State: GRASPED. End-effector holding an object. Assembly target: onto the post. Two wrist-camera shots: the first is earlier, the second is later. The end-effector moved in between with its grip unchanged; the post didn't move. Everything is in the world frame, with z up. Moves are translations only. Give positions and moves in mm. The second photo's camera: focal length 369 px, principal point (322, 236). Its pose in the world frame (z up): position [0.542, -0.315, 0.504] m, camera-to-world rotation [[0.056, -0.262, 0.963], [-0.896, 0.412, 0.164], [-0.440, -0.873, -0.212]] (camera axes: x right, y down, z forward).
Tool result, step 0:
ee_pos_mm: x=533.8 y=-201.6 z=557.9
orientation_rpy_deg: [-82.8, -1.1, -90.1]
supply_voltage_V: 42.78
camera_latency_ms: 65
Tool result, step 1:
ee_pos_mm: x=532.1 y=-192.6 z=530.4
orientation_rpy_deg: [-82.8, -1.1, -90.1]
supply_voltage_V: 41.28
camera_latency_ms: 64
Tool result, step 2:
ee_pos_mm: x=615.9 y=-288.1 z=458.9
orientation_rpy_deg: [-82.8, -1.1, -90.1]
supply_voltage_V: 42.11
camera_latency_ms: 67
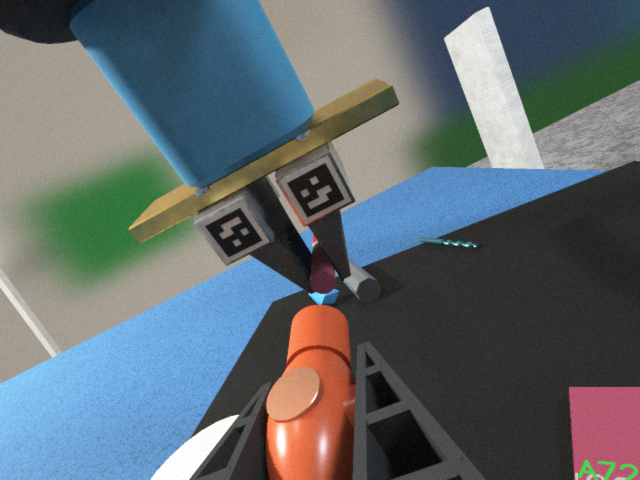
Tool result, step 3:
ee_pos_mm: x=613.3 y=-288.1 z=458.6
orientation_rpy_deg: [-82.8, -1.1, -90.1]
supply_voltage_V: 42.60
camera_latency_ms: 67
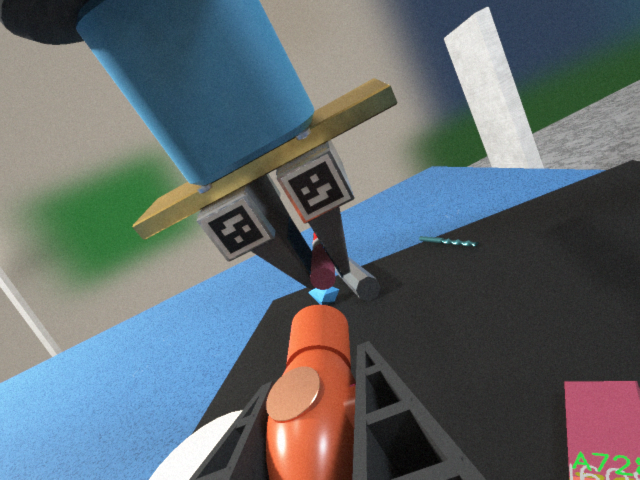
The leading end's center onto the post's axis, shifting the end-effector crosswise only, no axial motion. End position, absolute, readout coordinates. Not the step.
x=613.6 y=-287.9 z=456.4
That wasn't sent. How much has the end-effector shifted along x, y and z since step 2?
x=-2.6 y=0.0 z=-0.3
